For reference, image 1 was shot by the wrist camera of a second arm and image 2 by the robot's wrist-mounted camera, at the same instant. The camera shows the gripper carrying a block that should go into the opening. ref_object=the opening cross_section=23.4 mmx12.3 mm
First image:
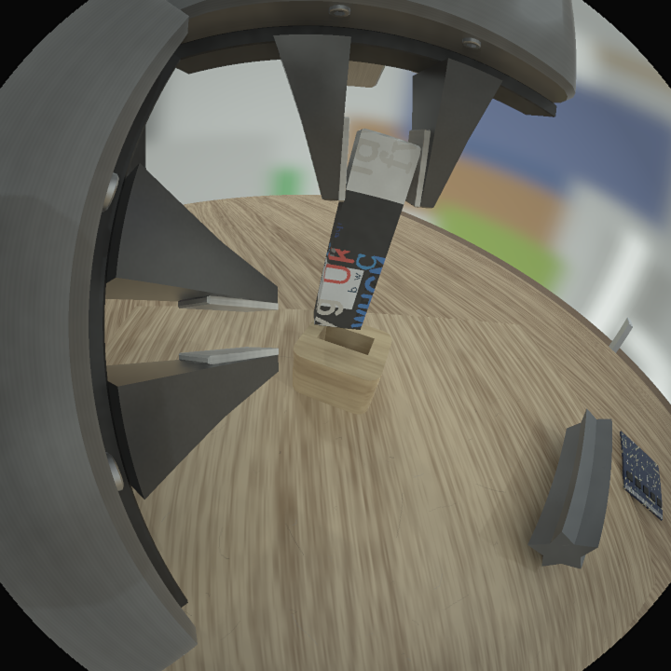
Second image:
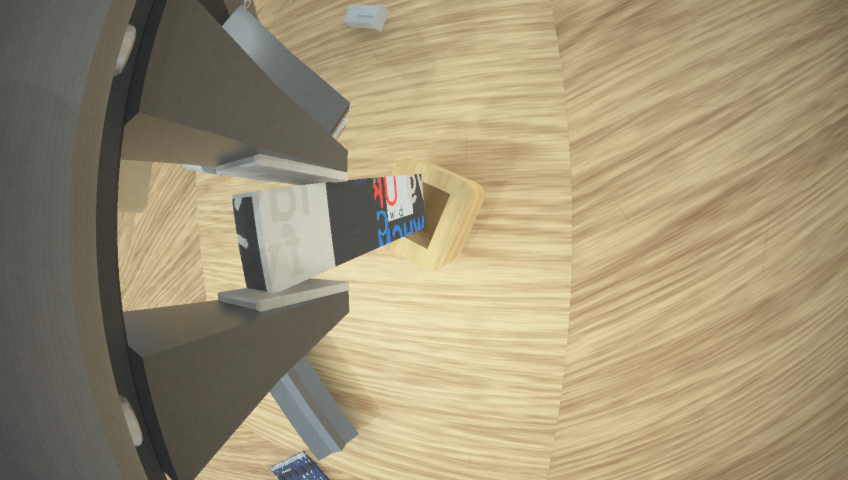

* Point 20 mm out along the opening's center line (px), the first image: (354, 299)
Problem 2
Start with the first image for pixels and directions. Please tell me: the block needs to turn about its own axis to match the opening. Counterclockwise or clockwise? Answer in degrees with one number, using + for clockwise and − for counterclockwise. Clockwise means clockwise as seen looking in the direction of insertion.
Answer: 26
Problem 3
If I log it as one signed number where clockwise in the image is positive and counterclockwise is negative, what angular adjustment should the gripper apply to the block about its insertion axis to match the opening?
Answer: 26°
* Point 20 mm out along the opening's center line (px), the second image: (402, 218)
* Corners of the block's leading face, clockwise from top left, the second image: (404, 177), (420, 176), (424, 224), (408, 224)
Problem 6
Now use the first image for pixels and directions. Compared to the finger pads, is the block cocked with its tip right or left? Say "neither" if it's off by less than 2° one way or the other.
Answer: Left
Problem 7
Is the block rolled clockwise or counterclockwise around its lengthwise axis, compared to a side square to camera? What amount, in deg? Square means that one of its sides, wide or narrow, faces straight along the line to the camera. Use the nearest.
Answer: Counterclockwise, 16°
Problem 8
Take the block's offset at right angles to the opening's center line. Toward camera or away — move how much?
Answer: 1.8 mm away from the camera.
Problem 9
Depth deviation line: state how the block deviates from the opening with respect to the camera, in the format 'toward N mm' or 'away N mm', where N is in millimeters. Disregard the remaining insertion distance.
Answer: toward 1.8 mm
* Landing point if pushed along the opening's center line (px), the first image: (333, 338)
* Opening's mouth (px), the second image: (425, 215)
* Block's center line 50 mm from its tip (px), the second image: (326, 223)
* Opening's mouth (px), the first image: (346, 338)
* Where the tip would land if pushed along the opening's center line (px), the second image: (423, 200)
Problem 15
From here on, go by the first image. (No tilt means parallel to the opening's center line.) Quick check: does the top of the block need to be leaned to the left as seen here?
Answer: Yes.
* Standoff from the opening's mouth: 0.87 cm
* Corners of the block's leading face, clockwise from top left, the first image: (315, 315), (355, 320), (357, 329), (315, 325)
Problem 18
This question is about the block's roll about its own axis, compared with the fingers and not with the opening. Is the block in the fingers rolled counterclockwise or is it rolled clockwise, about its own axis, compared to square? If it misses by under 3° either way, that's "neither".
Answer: neither
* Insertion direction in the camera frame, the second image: [0.38, -0.12, 0.92]
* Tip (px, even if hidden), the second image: (414, 200)
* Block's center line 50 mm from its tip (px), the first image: (370, 204)
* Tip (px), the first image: (336, 322)
